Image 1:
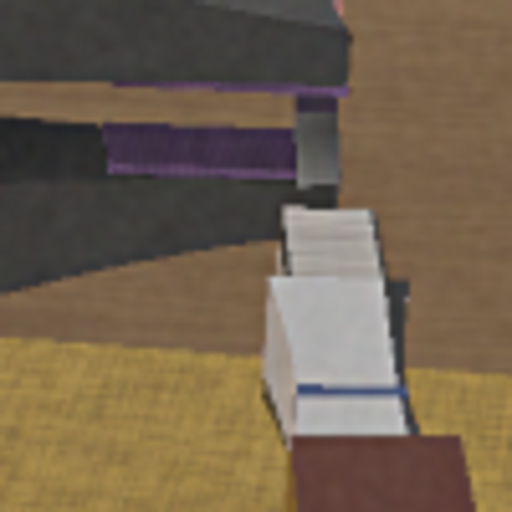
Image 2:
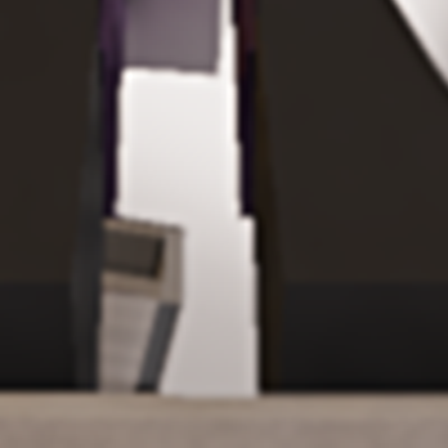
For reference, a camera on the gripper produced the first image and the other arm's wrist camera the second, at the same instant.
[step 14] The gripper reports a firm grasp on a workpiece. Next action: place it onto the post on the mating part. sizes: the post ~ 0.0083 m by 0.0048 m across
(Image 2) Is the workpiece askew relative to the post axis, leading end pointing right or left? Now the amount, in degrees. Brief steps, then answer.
Leading end at (118, 251)
10 mm back along its center line: (100, 324)
If it were straight, that would be at (118, 332)
The difference has a component of 18.0 px left
At about 10.38 px/mm, that's 18.0 / 10.38 = 1.7 mm
Its rear end leans asin(1.7 / 10) = 10° that way, so its leading end points right
Answer: 10 deg right
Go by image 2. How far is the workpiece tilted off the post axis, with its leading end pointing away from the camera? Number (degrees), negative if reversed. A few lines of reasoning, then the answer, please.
Leading end at (118, 251)
10 mm back along its center line: (100, 324)
If it were straight, that would be at (118, 332)
The difference has a component of 6.3 px farther from the camera
At about 7.77 px/mm, that's 6.3 / 7.77 = 0.8 mm
Its rear end leans asin(0.8 / 10) = 5° that way, so its leading end points closer to the camera
Answer: -5
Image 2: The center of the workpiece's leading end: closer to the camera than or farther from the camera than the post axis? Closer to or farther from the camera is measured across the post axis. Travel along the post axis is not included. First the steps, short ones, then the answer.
Image 2: leading end at (118, 251), post at (175, 58)
Image 1: leading end at (324, 265), post at (317, 149)
Let g be the gap along the axis, d the offset away from image 2's camera, and s the offset to the right in image 2
s ≈ -5.0 mm
In image 2 it looks 17.8 mm out along the axis: 0.81 g - 0.59 d - 0.01 s = 17.8
In image 1 it looks 0.5 mm across the axis (right is positive): 0.99 d + 0.1 s = 0.5
Solving: g = 22.6 mm, d = 1.0 mm
Answer: farther
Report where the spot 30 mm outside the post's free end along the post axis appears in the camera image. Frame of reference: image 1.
(318, 242)
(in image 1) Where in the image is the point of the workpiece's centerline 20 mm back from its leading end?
(339, 376)
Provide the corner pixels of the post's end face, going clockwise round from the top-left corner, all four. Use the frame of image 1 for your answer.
(294, 112), (338, 111), (340, 184), (297, 185)
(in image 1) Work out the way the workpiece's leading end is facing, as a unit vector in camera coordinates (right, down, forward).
[-0.08, -0.63, 0.77]
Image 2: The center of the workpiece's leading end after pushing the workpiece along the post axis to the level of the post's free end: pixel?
(118, 50)
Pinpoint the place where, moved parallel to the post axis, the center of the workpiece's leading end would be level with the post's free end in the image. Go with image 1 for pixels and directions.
(323, 193)
